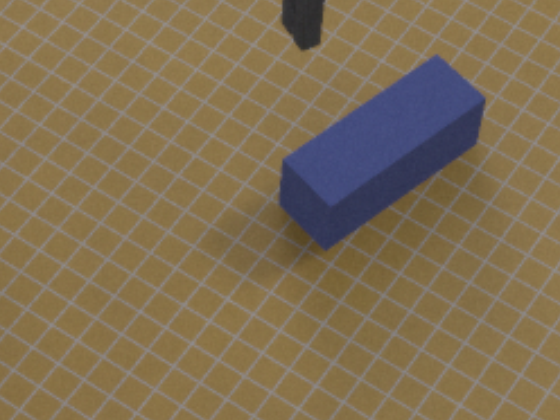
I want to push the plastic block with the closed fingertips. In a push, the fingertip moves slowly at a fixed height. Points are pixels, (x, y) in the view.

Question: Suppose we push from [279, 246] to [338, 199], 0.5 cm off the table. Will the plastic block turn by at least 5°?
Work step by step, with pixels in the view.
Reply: In the view, it goes mostly right.
The center of mass is at [381, 151]. Projected to the push's height, it's at [379, 167].
The push's line passes through the center of mass.
Pushing right, through the center of mass, slides it with almost no turn.
Answer: No
